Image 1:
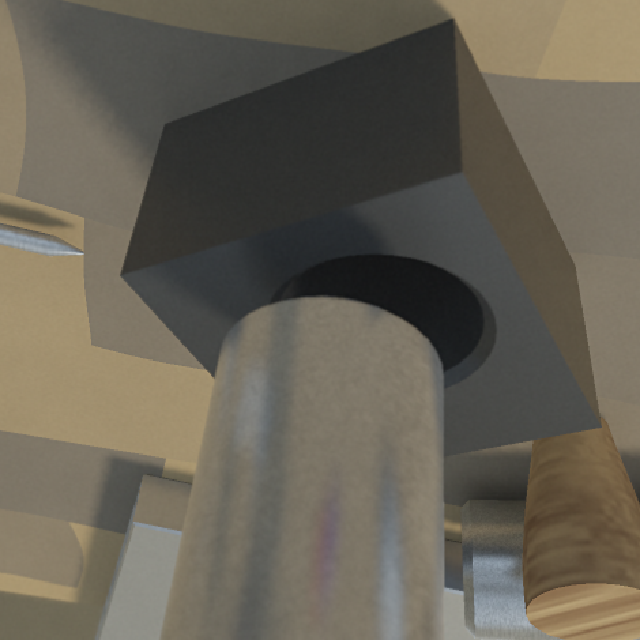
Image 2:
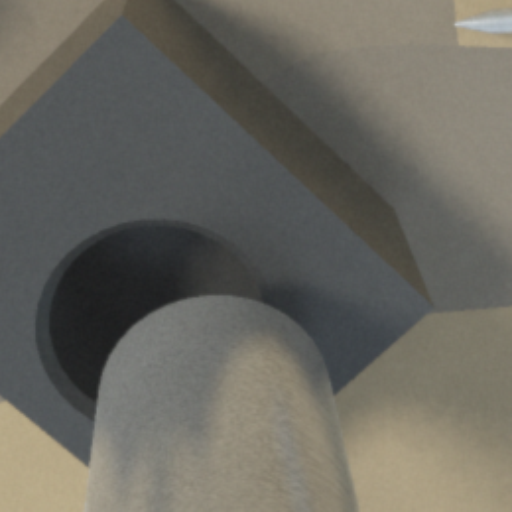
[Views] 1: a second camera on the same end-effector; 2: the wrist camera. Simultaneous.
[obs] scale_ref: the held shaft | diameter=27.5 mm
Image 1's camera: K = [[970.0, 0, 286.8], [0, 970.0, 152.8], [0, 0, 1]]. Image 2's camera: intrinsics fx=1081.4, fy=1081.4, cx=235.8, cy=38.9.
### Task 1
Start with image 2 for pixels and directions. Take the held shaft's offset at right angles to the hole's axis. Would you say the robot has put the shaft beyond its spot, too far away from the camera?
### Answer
Yes
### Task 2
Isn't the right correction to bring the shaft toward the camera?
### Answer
Yes
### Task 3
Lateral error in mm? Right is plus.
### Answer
7.4 mm
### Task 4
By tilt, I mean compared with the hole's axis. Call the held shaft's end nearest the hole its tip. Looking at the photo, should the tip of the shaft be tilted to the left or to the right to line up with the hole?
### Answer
To the right.
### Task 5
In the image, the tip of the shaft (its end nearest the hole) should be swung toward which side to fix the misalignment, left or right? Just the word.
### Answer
right
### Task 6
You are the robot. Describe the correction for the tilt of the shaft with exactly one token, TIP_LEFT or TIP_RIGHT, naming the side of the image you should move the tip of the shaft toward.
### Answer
TIP_RIGHT
